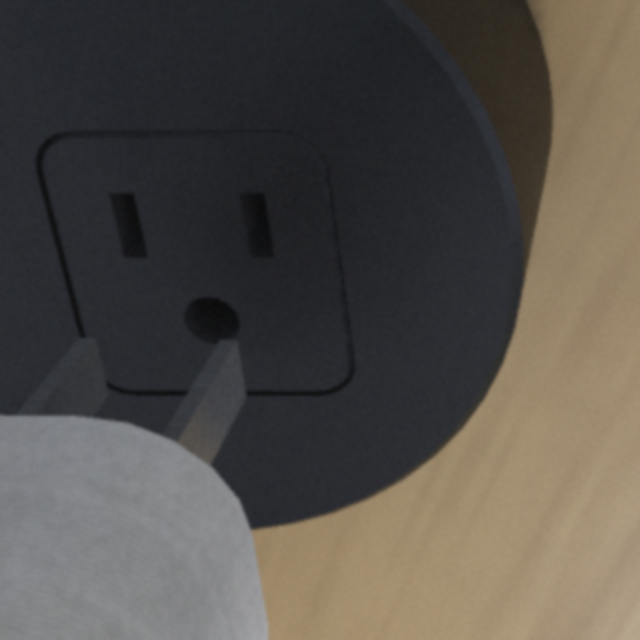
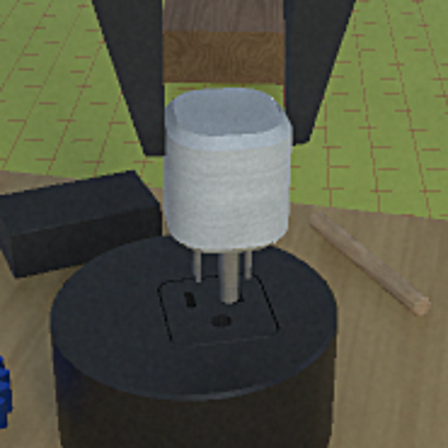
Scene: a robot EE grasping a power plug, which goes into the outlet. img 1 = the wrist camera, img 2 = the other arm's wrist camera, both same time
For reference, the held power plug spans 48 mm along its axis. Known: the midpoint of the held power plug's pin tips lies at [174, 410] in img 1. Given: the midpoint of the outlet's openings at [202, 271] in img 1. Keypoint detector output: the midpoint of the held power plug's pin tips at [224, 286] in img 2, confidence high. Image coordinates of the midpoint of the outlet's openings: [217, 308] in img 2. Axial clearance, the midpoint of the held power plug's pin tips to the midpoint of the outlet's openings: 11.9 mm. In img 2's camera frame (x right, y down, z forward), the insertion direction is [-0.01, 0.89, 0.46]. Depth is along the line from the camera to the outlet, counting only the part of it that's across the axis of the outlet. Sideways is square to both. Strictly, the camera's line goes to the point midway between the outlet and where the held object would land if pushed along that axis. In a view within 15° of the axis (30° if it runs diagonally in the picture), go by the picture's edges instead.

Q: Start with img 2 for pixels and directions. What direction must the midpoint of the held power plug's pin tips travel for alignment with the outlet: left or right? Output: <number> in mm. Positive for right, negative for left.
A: -2.0

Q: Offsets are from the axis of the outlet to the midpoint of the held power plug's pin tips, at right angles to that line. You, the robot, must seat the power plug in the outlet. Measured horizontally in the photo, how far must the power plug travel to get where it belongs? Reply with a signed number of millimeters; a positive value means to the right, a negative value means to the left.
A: -2.0 mm

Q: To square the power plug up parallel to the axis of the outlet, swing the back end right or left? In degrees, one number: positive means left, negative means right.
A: 1

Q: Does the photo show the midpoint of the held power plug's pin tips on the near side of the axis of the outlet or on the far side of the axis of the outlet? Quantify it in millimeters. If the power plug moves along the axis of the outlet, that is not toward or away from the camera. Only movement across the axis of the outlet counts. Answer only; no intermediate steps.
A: 7.7 mm to the near side

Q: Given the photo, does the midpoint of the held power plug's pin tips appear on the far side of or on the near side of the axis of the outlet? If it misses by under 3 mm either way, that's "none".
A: Near side

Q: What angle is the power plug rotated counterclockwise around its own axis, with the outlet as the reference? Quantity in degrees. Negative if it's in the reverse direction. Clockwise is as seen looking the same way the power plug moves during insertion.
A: -1

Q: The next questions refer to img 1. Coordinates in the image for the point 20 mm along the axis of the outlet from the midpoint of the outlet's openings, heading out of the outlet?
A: [112, 394]

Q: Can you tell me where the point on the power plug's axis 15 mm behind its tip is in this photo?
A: [102, 528]

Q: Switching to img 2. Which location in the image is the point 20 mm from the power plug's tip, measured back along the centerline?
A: [225, 216]

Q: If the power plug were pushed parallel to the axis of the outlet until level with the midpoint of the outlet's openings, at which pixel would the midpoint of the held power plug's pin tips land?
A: [224, 325]

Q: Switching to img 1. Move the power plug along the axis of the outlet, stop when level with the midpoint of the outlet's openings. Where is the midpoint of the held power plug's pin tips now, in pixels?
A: [220, 337]
